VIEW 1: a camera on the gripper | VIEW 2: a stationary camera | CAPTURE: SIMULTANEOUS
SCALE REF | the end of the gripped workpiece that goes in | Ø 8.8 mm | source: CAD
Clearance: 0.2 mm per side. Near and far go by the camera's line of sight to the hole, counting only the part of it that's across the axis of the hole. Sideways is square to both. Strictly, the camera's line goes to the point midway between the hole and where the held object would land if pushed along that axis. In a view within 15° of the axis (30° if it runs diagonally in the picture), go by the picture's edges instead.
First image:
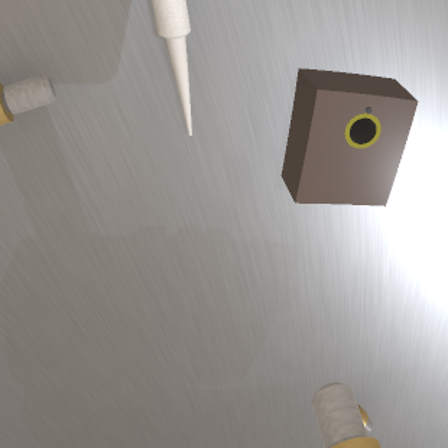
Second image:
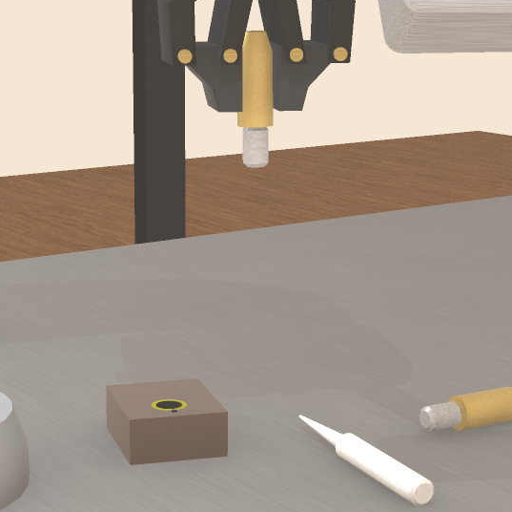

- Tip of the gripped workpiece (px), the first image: [330, 391]
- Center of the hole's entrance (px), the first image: [363, 131]
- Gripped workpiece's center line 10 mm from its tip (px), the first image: [343, 434]
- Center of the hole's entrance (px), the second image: [169, 404]
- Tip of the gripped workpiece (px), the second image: [255, 166]
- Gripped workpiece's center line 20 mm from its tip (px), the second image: [255, 107]
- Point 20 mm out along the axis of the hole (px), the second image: [168, 348]
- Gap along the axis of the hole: 78.1 mm
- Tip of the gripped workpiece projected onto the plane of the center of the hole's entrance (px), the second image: [254, 383]
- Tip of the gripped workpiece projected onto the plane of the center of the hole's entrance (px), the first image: [246, 171]
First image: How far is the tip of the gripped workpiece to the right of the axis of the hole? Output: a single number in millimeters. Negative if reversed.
-37.3
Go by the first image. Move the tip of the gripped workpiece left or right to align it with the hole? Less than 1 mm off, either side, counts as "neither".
Right
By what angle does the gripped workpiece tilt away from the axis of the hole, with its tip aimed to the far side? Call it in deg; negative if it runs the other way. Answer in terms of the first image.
-1
